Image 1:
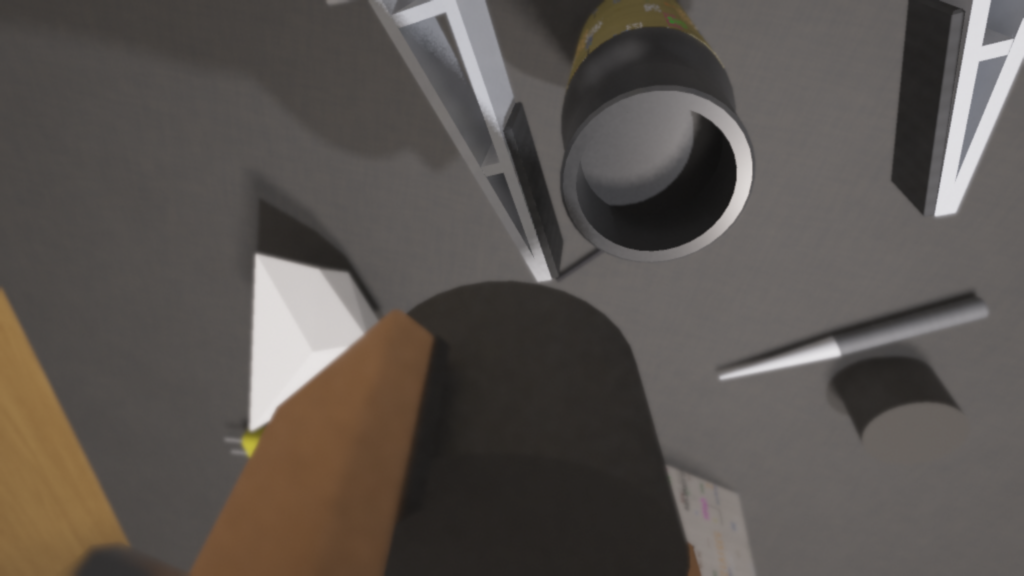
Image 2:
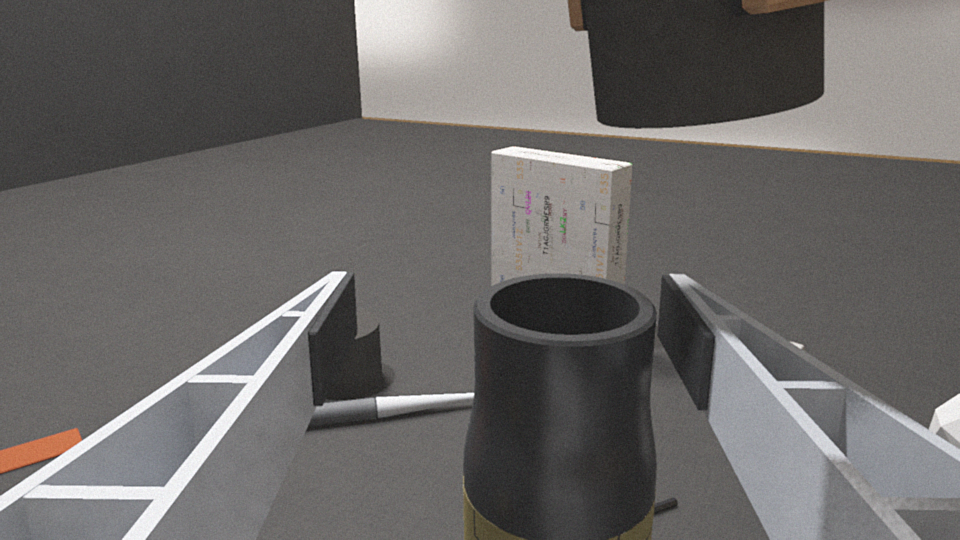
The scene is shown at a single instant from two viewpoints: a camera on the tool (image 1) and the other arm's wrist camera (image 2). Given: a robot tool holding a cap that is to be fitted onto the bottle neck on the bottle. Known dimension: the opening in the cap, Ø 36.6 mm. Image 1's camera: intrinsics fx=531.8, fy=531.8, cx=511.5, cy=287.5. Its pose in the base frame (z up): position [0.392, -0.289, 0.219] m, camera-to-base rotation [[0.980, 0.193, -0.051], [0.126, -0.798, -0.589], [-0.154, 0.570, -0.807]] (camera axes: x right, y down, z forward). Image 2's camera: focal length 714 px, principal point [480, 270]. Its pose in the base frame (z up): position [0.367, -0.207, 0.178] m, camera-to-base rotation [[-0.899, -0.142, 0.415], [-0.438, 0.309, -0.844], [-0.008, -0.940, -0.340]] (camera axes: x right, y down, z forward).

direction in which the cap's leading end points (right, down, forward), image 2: [0.16, 0.93, 0.33]

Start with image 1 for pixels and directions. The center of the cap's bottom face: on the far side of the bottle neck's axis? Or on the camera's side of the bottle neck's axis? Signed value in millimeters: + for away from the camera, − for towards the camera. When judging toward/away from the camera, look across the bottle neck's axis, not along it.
20
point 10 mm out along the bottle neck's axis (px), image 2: [565, 254]
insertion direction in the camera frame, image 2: [0.01, 0.94, 0.34]
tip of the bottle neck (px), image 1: [654, 184]

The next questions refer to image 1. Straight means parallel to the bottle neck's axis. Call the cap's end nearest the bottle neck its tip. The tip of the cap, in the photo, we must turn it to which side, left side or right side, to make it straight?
right

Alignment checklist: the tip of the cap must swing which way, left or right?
right

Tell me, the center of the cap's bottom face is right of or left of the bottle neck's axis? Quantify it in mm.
22 mm left

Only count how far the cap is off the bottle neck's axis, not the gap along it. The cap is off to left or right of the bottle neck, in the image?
Left
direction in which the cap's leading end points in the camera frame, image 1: [0.01, -0.54, 0.84]
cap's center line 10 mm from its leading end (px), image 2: [702, 52]
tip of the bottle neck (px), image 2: [564, 303]
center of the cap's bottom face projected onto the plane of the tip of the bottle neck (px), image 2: [688, 279]
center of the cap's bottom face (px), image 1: [505, 390]
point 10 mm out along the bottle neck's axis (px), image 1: [657, 209]

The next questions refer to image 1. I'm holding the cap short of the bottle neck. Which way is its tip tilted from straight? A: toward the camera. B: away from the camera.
B

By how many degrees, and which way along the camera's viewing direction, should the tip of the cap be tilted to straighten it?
2.2° toward the camera
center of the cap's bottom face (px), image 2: [705, 105]
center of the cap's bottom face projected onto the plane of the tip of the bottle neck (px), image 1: [533, 268]
